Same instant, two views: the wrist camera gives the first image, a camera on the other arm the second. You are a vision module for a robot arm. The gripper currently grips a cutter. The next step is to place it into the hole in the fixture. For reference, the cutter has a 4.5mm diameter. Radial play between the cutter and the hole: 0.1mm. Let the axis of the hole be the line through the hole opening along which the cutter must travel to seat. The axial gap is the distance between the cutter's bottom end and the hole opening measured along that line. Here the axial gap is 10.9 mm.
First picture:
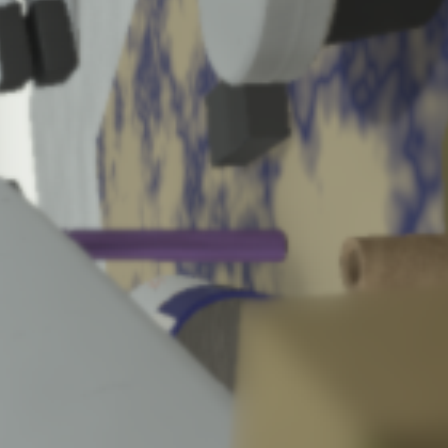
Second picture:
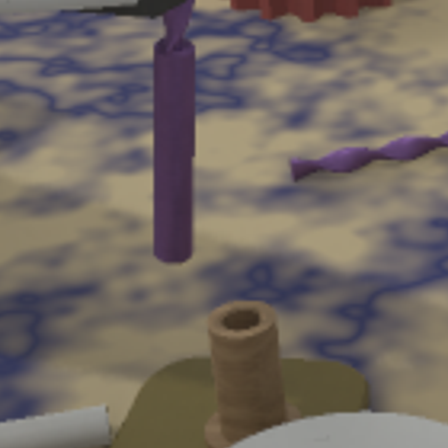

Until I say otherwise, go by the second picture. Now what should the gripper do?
Tilt the cutter's rear end 6° to the left and 5° further from the camera, pivoting on its leading end. Move the cutter 7 mm to the right and 2 mm further from the camera. Then guide it straight in.

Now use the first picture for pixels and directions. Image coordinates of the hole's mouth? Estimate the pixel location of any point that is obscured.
[352, 267]

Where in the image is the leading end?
[284, 245]

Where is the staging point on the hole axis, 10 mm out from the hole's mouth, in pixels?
[277, 270]

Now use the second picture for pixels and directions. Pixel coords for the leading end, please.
[173, 256]

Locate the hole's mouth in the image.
[241, 318]

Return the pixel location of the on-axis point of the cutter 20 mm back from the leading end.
[174, 107]

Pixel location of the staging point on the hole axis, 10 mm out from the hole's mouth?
[233, 248]

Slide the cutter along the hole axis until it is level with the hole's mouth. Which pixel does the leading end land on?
[183, 333]

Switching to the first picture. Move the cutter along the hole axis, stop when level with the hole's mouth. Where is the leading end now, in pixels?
[370, 242]
